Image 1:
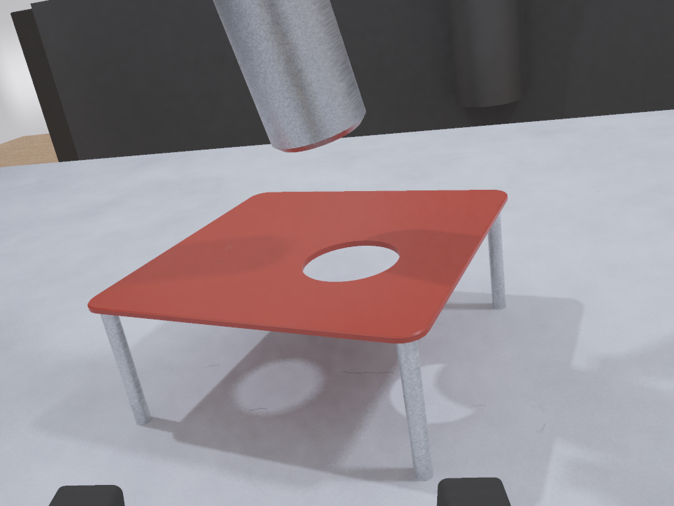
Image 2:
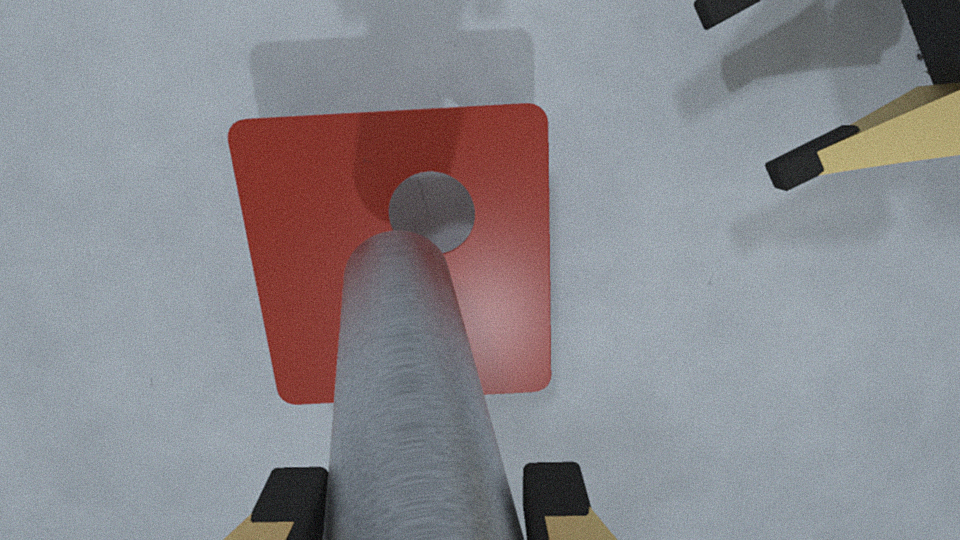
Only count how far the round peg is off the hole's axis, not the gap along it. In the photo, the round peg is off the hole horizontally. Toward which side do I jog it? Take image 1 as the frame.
The right side
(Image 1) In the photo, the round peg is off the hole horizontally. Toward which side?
The left side
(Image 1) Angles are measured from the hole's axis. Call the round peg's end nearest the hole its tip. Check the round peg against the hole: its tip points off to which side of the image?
Right
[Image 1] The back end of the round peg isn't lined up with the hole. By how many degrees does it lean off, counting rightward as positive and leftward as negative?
-10°
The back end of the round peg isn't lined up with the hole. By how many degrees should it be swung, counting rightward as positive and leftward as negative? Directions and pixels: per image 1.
+10°
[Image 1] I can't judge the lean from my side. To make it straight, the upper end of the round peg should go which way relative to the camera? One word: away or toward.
away
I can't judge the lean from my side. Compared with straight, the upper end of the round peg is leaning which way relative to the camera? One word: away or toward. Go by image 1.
toward
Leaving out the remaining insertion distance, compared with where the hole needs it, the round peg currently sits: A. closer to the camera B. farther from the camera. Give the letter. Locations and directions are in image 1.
B
